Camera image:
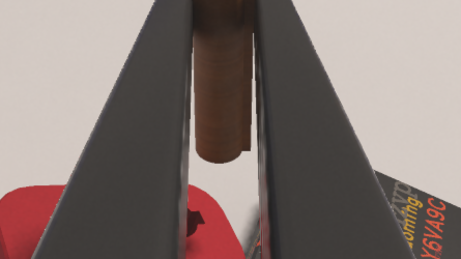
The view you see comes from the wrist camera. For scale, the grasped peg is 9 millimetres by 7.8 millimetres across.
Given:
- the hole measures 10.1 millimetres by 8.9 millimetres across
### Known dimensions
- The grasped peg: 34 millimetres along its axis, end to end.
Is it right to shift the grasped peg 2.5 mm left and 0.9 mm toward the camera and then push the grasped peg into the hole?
Not yet. Swing the grasped peg's tail end 17° right and 9° away from the camera, pivoting on its leading end. Turn it 22° counterclockwise, as seen from its tail end. Then make that move, and slide it straight in.
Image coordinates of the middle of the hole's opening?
[172, 218]
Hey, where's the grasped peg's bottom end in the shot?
[219, 146]
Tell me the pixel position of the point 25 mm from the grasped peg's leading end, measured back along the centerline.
[218, 22]
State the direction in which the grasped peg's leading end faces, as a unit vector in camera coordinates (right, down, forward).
[0.00, 0.80, 0.60]
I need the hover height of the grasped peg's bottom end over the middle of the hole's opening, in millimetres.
17.0 mm
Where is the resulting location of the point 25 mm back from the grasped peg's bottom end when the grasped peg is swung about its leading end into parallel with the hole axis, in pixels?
[271, 22]
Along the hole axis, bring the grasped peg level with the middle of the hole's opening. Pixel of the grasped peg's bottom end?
[187, 221]
